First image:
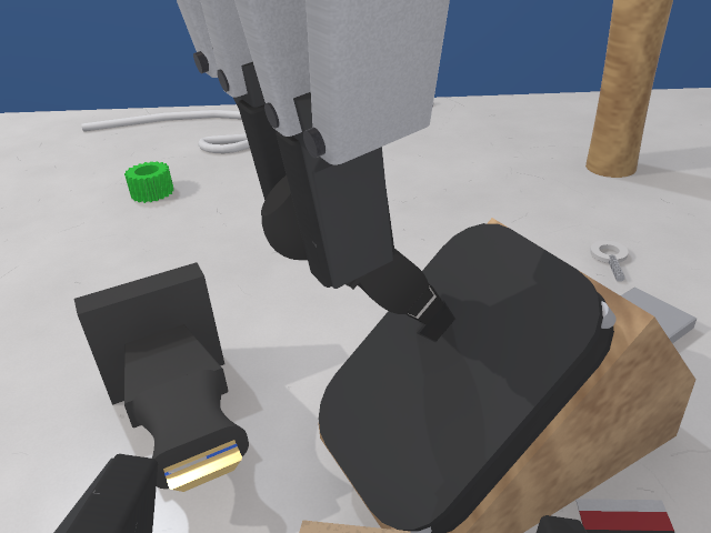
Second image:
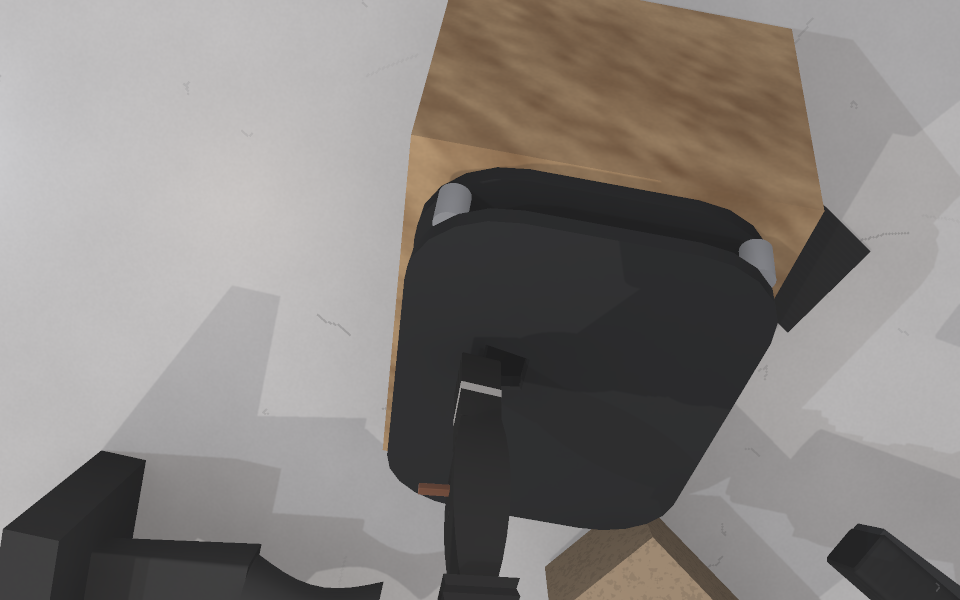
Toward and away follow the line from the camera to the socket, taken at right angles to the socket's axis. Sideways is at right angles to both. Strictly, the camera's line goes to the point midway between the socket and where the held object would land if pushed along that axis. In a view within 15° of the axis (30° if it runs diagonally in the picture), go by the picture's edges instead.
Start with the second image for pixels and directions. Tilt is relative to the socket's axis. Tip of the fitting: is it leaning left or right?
Left.
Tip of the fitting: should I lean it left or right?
Right.
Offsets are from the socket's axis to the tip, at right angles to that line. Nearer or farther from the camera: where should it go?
farther
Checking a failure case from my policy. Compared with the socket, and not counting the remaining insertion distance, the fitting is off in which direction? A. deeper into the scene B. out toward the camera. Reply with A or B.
B
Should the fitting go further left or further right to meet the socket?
right
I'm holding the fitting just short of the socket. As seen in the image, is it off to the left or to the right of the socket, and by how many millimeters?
To the left, 4.2 mm
